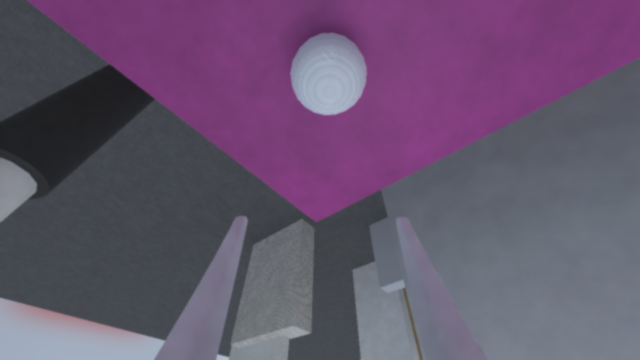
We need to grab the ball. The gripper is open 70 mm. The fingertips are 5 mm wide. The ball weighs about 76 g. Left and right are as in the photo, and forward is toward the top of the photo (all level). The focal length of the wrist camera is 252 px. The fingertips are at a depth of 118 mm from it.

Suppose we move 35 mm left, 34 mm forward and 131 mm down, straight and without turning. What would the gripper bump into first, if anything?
The ball

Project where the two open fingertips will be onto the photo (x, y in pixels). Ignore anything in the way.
(231, 55) and (322, 55)
